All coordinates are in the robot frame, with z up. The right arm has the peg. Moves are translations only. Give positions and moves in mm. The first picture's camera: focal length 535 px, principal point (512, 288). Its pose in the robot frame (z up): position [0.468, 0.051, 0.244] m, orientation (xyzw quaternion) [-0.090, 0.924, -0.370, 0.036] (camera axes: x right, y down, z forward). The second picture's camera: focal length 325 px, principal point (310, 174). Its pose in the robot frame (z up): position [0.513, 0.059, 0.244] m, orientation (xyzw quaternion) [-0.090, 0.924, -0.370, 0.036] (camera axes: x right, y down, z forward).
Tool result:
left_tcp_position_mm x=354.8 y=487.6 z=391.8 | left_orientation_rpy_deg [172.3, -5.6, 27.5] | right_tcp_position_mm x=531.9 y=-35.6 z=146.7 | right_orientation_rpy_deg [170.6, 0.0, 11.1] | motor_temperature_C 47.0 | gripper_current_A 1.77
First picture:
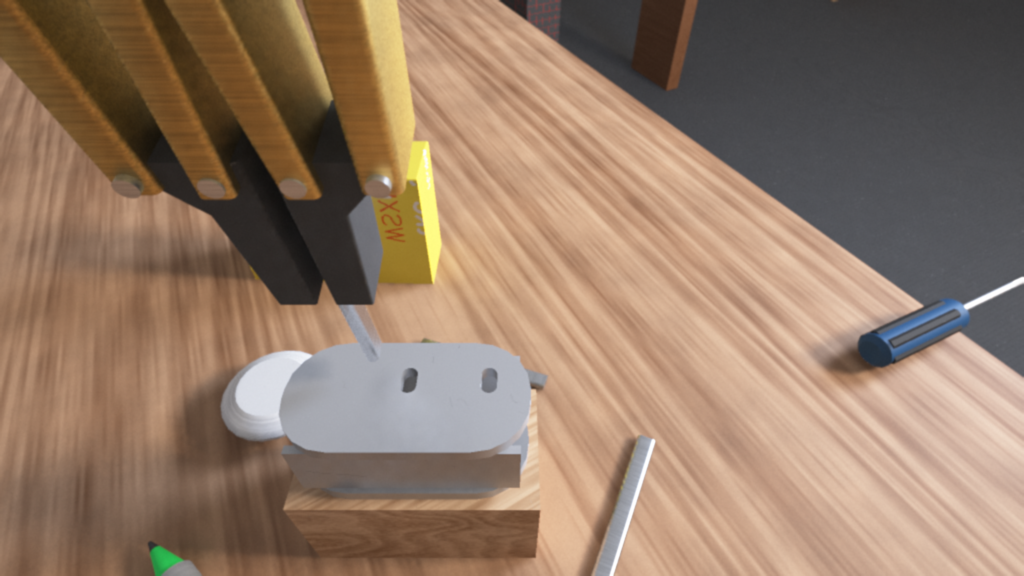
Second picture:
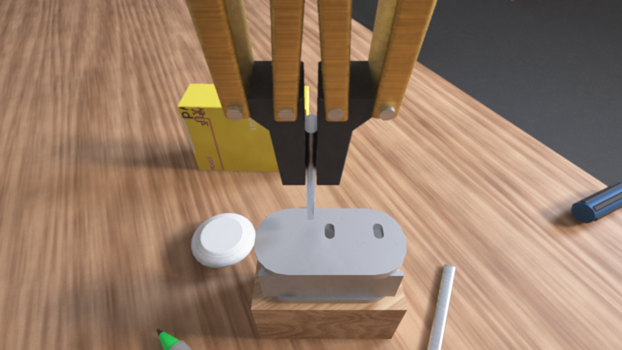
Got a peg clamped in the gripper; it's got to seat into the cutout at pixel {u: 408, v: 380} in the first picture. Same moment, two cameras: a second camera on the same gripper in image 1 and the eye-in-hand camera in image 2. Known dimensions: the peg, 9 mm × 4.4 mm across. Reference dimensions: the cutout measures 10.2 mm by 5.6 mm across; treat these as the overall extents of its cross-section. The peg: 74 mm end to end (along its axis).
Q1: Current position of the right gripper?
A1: x=531.9 y=-35.6 z=146.7
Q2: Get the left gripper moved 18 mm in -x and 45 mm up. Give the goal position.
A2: x=336.8 y=487.6 z=436.8
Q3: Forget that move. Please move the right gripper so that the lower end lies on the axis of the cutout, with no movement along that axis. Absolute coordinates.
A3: x=520.5 y=-33.1 z=146.7
